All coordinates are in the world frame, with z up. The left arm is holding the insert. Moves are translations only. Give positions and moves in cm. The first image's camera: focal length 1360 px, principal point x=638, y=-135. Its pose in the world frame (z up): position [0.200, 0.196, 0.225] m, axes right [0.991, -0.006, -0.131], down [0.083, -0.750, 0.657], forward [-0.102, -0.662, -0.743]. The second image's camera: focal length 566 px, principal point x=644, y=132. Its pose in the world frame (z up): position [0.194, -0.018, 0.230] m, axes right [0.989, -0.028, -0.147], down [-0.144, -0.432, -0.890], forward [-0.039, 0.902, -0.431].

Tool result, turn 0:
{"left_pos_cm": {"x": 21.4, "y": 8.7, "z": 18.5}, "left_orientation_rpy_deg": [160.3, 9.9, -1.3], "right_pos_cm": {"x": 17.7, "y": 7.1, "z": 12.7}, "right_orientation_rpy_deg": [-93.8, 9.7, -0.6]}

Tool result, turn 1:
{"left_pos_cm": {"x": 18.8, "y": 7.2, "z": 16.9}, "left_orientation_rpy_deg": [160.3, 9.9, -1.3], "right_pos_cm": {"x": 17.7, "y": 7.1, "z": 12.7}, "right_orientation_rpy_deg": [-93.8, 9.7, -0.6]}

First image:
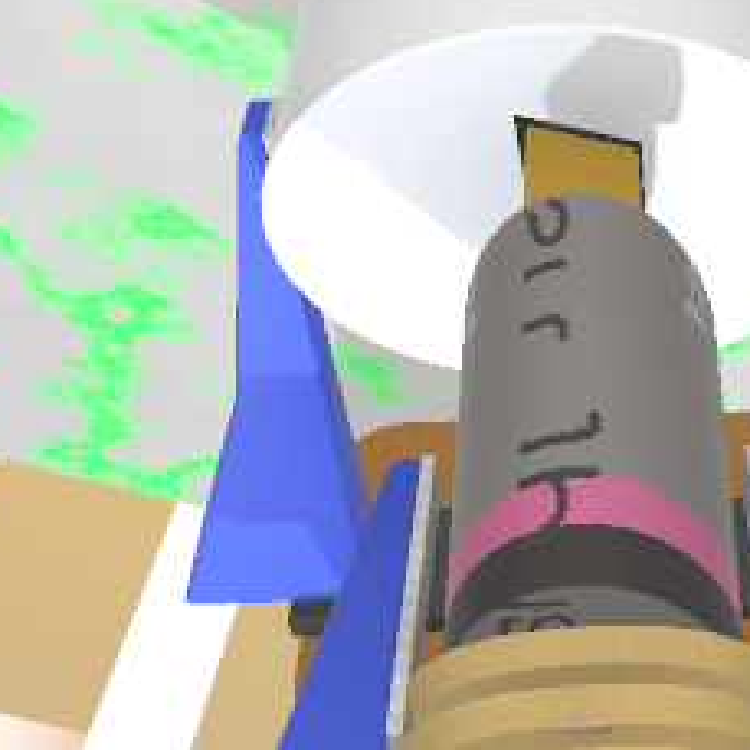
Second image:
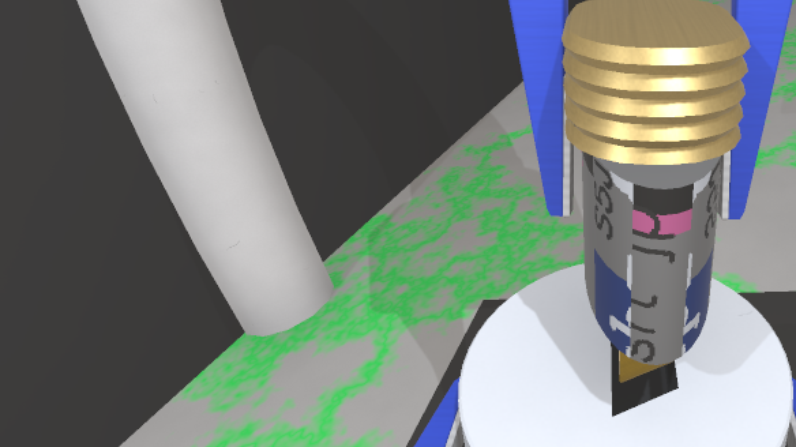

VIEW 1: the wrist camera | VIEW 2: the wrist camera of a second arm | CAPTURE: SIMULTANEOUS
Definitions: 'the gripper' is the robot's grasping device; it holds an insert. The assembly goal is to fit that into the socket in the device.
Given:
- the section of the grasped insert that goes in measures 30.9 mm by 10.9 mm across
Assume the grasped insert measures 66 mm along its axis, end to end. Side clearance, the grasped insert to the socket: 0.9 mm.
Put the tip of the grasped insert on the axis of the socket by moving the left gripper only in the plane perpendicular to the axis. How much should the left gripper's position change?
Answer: {"x": 0.0, "y": -0.3, "z": 0.0}

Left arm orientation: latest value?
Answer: [160.3, 9.9, -1.3]

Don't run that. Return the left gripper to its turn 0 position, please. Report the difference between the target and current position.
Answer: {"x": 2.6, "y": 1.5, "z": 1.6}
